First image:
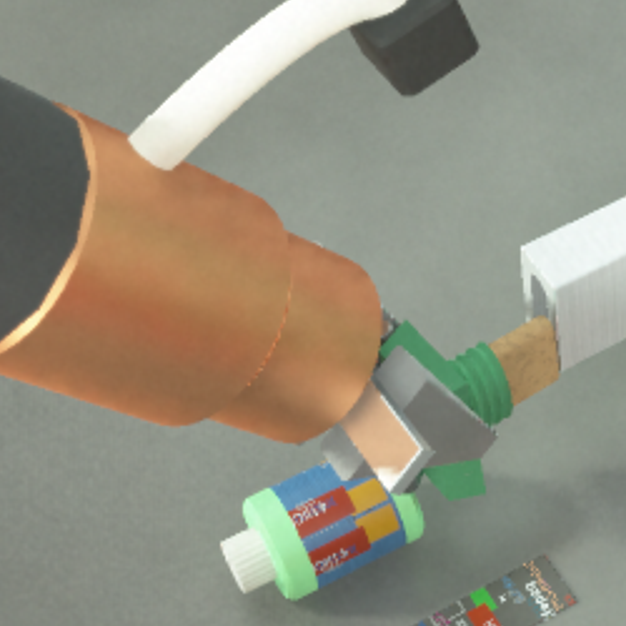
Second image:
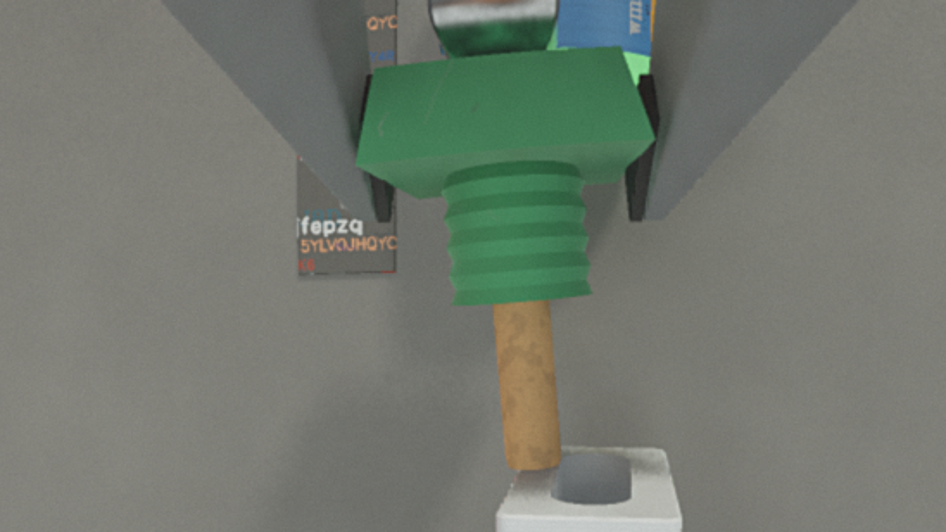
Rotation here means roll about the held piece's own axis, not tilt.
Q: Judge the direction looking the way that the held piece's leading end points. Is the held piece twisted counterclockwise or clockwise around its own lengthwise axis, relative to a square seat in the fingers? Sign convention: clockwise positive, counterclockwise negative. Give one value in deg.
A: 1.9
